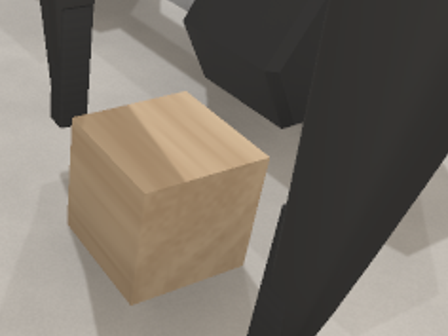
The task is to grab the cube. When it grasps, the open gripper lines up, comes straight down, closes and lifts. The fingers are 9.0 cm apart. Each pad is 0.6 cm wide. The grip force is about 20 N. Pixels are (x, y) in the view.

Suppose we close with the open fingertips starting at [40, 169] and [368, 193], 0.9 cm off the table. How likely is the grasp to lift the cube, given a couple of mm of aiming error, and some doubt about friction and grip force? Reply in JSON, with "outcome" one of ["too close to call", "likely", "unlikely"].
{"outcome": "unlikely"}
